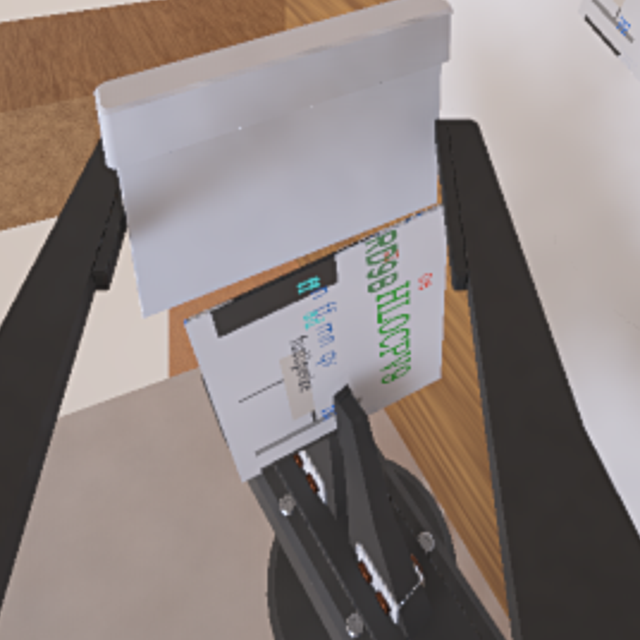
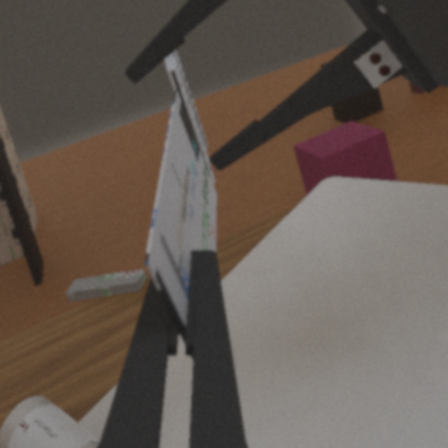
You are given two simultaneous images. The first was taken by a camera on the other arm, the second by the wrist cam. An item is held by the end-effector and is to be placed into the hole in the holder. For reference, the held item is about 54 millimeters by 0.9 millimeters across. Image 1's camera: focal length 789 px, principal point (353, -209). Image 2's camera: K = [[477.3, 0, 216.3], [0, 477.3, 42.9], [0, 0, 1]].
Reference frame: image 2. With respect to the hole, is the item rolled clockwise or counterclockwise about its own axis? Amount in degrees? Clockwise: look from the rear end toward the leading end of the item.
1 degree counterclockwise
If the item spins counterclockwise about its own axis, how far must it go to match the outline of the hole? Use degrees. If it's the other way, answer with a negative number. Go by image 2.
-1
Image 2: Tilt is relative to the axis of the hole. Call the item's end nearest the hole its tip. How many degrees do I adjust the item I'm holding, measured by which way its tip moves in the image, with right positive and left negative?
-10°
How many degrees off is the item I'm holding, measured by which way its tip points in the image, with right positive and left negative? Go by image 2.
10°
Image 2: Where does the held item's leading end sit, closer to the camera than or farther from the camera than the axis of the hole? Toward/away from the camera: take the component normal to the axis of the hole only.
Farther
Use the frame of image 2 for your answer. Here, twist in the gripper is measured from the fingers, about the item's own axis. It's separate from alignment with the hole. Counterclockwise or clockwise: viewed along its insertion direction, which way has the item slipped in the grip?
It has slipped counterclockwise in the grip.
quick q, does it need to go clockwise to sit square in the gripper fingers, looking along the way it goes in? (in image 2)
yes
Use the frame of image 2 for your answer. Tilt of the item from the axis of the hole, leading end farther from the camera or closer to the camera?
Closer
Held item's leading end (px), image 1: (322, 258)
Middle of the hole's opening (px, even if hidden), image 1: (296, 248)
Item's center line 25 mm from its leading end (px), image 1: (330, 317)
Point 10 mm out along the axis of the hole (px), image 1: (299, 286)
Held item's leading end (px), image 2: (196, 143)
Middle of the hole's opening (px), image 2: (192, 128)
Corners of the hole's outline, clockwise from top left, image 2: (171, 73), (174, 71), (211, 180), (208, 181)
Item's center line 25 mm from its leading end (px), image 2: (193, 182)
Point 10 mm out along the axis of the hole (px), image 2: (194, 138)
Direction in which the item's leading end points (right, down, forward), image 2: [0.00, -0.39, 0.92]
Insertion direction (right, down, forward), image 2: [-0.15, -0.23, 0.96]
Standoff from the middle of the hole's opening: 5 mm
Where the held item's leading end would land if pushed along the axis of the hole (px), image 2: (195, 138)
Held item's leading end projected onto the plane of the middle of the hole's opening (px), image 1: (321, 238)
